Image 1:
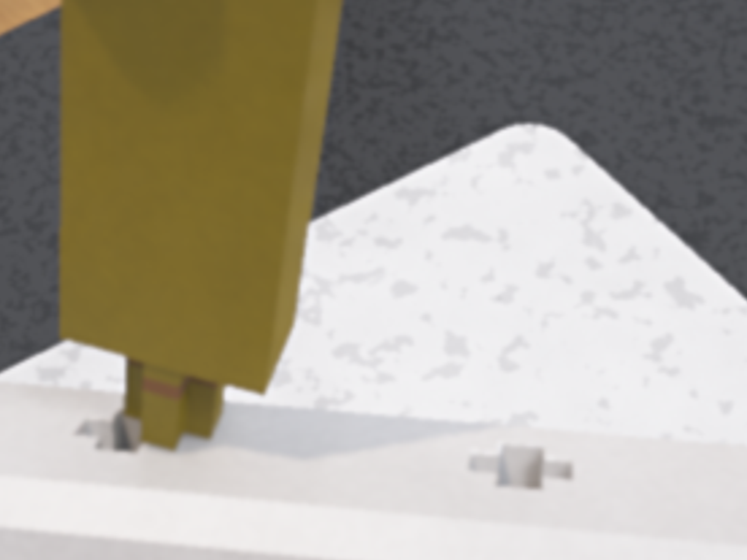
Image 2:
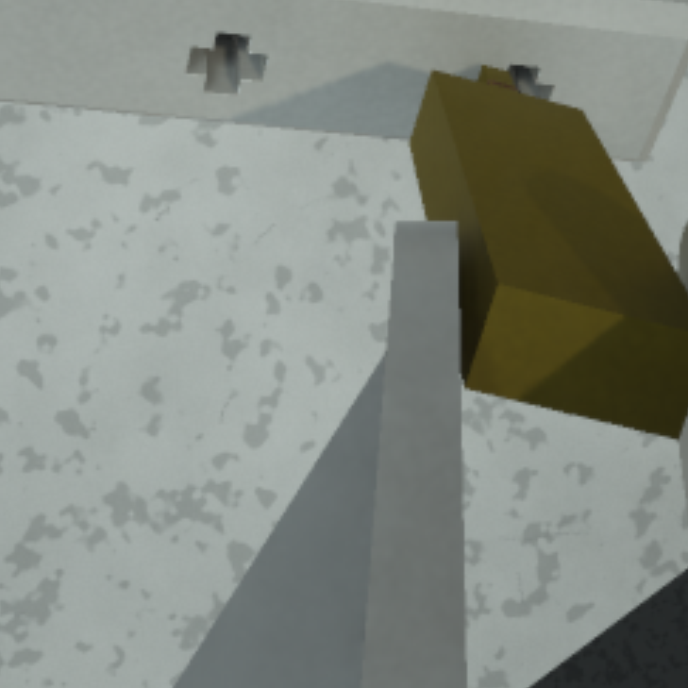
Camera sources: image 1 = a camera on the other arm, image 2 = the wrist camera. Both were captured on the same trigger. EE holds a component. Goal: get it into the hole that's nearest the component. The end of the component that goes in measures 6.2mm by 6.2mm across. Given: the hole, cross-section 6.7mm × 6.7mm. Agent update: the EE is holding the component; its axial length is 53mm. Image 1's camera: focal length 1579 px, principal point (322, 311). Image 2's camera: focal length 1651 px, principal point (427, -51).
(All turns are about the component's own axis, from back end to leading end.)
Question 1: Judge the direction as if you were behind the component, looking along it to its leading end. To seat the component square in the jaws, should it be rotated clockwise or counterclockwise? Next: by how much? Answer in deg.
17.0° counterclockwise
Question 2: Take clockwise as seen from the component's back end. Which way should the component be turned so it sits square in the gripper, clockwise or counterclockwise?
counterclockwise
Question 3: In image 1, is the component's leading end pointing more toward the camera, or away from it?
away
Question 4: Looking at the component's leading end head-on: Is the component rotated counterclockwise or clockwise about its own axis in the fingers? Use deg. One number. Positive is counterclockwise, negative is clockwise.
17.0
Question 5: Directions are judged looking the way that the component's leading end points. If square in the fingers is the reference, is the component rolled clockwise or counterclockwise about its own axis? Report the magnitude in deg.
17.0° clockwise
